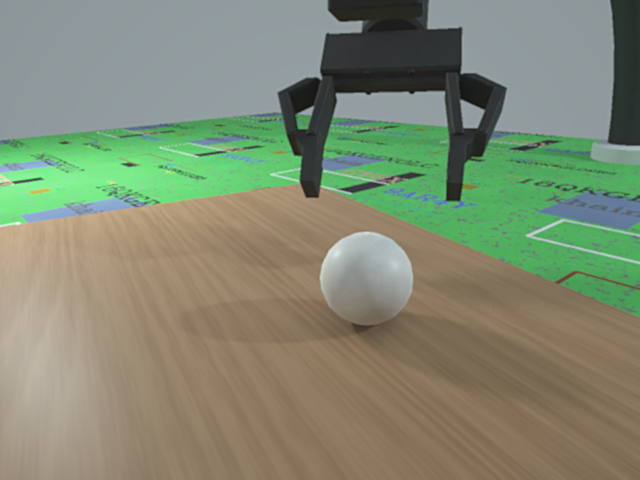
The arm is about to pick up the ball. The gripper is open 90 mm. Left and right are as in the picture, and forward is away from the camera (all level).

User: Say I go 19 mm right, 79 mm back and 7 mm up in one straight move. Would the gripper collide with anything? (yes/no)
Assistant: no
